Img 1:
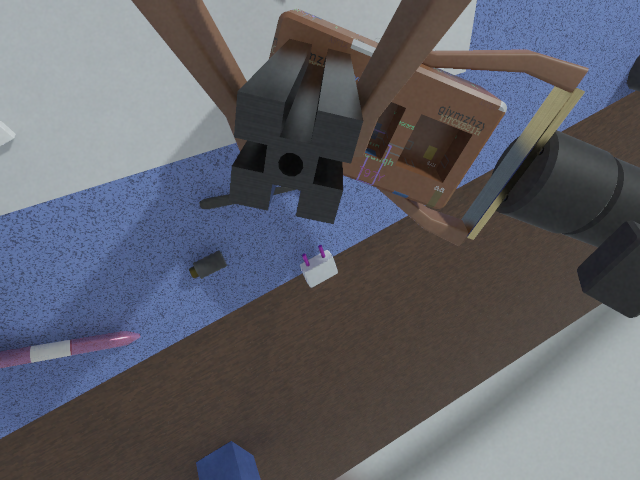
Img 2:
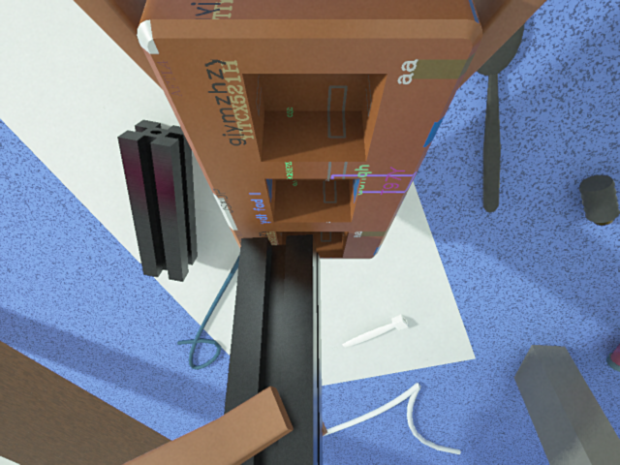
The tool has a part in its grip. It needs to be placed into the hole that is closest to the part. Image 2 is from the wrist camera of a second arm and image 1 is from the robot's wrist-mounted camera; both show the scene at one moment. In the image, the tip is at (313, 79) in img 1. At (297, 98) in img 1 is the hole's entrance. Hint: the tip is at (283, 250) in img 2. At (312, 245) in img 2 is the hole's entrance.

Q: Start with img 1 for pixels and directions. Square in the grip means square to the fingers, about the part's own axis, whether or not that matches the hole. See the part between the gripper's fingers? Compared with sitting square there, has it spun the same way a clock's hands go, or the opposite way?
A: It has spun the same way as a clock's hands, by 11°.
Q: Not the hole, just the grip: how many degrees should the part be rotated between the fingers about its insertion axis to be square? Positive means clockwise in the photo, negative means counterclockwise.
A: -11°
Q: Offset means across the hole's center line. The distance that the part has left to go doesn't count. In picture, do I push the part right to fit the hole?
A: No
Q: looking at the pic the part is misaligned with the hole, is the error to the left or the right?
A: to the right
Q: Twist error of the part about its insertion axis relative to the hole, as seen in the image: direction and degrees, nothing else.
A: counterclockwise 7°
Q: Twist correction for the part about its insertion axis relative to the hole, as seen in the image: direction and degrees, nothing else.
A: clockwise 7°
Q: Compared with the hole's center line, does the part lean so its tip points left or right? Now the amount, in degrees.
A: left, 1°
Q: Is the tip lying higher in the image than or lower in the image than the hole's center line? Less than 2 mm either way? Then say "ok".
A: higher
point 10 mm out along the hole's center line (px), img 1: (295, 103)
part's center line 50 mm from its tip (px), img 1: (306, 105)
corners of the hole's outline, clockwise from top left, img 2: (275, 231), (349, 231), (342, 257), (281, 257)
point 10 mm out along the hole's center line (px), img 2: (312, 266)
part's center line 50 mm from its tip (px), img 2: (279, 370)
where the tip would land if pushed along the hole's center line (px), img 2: (284, 241)
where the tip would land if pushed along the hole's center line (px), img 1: (314, 77)
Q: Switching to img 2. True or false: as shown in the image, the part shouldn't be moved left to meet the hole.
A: True
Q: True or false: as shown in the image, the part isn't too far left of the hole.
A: False
